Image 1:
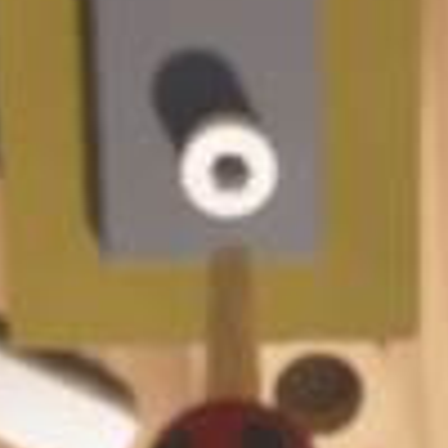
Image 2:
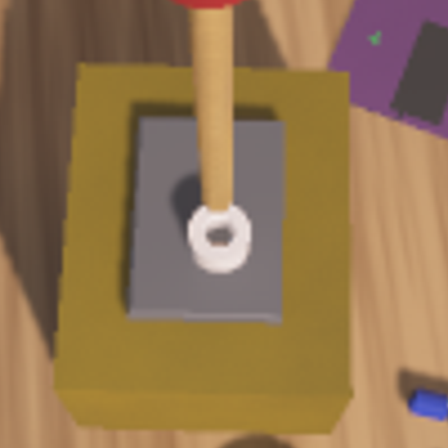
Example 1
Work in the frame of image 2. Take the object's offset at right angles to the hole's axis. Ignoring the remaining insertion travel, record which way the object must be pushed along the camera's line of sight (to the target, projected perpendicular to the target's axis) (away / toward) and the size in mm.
Away, 4.1 mm
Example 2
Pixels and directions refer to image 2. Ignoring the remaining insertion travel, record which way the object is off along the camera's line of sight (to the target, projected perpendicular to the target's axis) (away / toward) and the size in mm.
Toward, 4.1 mm
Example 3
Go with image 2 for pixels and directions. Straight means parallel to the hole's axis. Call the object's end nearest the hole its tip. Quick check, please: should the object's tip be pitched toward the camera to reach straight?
No
